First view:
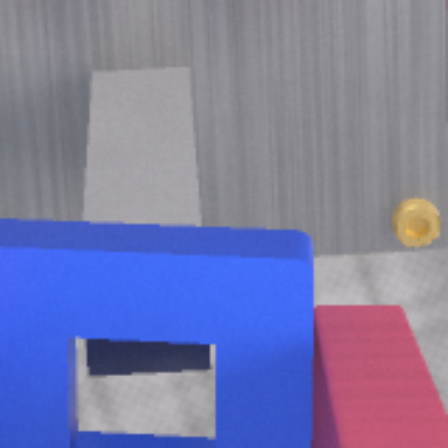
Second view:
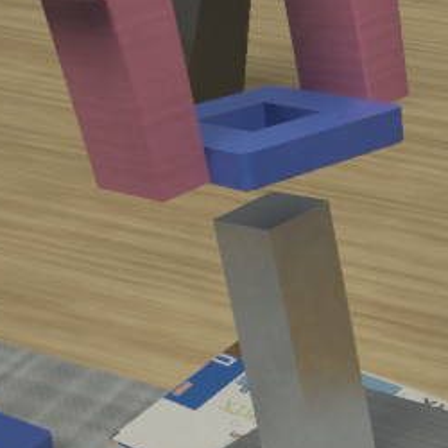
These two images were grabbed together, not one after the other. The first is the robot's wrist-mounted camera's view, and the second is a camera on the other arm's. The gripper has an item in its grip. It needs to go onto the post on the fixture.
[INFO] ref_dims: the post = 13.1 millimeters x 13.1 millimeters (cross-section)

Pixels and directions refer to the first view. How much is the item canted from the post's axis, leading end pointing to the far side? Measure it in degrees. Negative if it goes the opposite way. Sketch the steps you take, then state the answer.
If it were straight, the item would be seen about 35° from end-on
It's seen about 34° from end-on
Its rear end leans 35 - 34 = 1° to the near side, so its leading end points to the far side
Final answer: 1
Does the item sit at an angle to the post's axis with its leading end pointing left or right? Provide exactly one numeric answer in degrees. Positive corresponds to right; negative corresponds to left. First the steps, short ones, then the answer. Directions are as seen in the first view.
Leading end at (146, 371)
10 mm back along its center line: (137, 436)
If it were straight, that would be at (147, 439)
The difference has a component of 10.6 px left
At about 10.8 px/mm, that's 10.6 / 10.8 = 1.0 mm
Its rear end leans asin(1.0 / 10) = 6° that way, so its leading end points right
Final answer: 6
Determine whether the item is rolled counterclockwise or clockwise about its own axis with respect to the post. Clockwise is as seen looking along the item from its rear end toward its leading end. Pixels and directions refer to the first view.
clockwise
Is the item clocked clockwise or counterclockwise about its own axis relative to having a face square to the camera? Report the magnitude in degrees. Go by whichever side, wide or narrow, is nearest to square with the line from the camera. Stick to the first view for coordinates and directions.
counterclockwise, 8°
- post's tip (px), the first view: (145, 319)
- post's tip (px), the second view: (270, 209)
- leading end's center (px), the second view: (261, 151)
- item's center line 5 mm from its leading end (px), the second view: (258, 120)
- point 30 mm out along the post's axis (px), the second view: (233, 26)
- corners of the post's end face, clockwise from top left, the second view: (212, 219), (272, 190), (328, 200), (269, 230)
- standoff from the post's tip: 9.9 mm
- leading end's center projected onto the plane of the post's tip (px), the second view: (273, 210)
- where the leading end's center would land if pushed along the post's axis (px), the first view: (145, 313)
